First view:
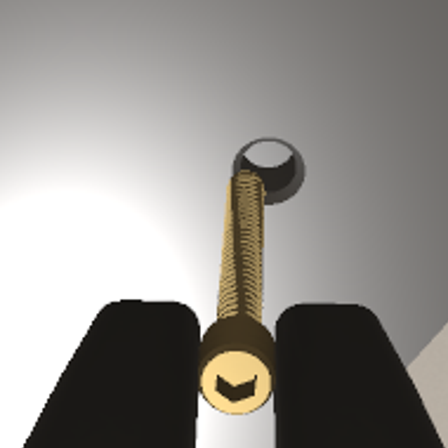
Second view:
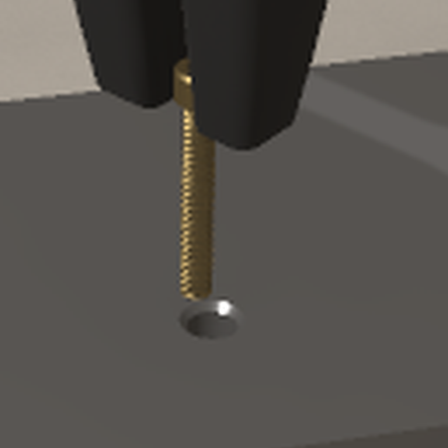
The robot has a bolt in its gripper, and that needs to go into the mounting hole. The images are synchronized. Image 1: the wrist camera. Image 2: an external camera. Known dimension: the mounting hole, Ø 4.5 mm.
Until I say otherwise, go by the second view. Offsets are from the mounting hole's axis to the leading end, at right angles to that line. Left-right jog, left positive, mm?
-1.5 mm

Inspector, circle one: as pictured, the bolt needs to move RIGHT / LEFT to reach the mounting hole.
Right

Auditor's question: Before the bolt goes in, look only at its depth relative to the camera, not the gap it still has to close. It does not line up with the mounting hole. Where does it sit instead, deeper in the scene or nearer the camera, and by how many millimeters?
Deeper in the scene, 1.1 mm

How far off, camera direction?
1.1 mm too far from the camera.

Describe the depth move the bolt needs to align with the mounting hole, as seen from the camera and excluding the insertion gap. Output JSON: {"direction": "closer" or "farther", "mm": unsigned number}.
{"direction": "closer", "mm": 1.1}

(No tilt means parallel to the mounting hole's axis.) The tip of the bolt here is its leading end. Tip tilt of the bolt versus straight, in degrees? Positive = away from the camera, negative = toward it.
-3°

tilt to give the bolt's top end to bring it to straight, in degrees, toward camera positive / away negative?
+3°
